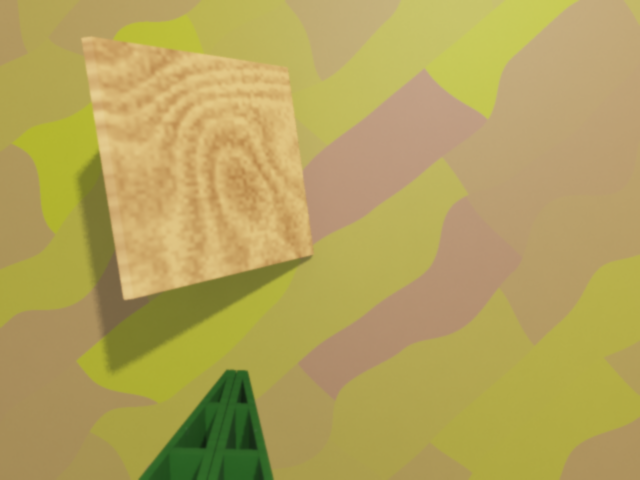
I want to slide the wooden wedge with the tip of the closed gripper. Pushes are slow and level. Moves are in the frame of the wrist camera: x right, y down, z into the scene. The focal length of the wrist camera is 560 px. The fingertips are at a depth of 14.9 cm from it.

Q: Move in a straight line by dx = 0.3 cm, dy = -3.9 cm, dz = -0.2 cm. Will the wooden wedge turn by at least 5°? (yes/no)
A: yes
